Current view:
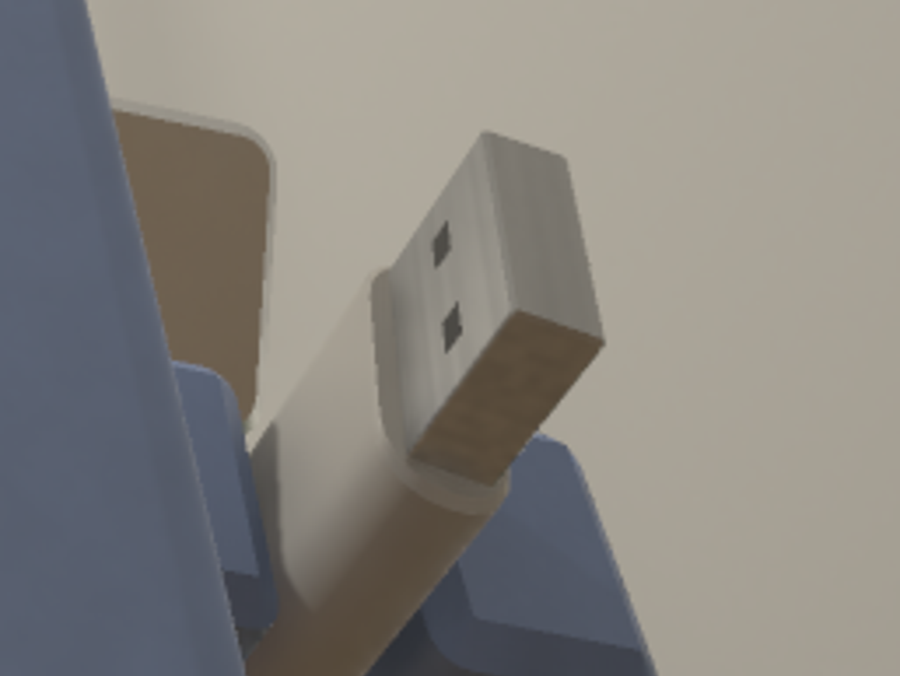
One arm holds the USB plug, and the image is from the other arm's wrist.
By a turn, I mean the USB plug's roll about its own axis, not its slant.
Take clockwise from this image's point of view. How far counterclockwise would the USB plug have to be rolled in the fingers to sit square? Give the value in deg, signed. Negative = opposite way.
11
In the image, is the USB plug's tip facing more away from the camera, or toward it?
Toward
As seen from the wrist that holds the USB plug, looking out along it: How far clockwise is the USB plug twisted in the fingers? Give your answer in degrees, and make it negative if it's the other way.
-11
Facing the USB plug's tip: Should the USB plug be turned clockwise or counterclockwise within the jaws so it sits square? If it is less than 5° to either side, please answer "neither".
Counterclockwise
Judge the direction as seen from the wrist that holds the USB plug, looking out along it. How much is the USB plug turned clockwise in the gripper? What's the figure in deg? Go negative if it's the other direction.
-11
